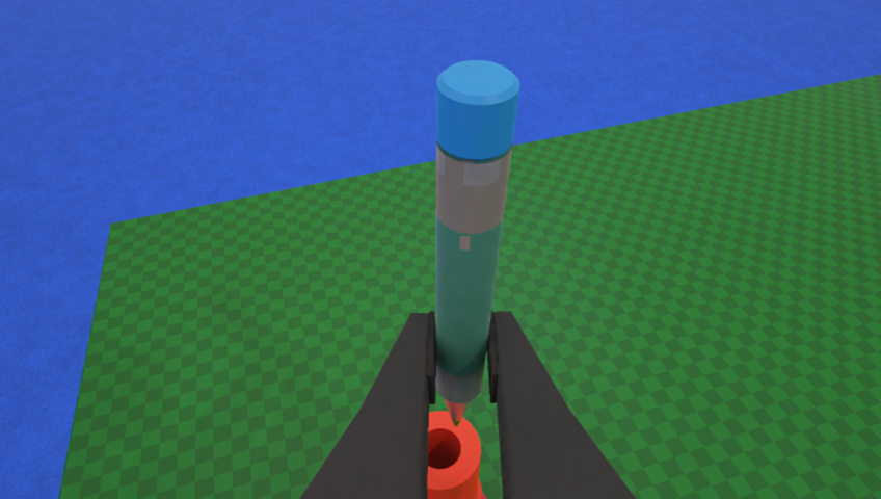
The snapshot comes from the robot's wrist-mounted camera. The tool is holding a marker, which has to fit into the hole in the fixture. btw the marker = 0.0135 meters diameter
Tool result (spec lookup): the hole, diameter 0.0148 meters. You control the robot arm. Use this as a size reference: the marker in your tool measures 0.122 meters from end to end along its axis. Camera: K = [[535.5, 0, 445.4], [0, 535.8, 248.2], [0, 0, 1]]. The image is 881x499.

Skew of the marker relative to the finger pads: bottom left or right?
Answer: Left

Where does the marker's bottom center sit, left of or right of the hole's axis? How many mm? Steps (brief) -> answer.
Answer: Bottom at [456, 424], hole at [440, 448]
Gap along the axis ≈ 17.3 mm
Pushed straight in, it lands at [455, 449]
Its miss has a component of 15.6 px right
Scale that way ≈ 2.88 px/mm
Offset = 15.6 / 2.88 = 5.4 mm
Answer: Right, 5.4 mm

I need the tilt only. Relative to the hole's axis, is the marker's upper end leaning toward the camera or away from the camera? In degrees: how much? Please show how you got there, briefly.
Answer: Bottom at [456, 424]
50 mm back along its center line: [461, 336]
If it were straight, that would be at [456, 331]
The difference has a component of 4.2 px toward the camera
At about 3.15 px/mm, that's 4.2 / 3.15 = 1.3 mm
Its upper end leans asin(1.3 / 50) = 1° that way, so its bottom points away from the camera
Answer: Toward, 1°

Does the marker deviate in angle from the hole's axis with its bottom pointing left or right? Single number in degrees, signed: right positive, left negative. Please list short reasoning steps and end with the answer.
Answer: Bottom at [456, 424]
50 mm back along its center line: [461, 336]
If it were straight, that would be at [456, 331]
The difference has a component of 4.7 px right
At about 3.87 px/mm, that's 4.7 / 3.87 = 1.2 mm
Its upper end leans asin(1.2 / 50) = 1° that way, so its bottom points left
Answer: -1
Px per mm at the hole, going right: 2.9
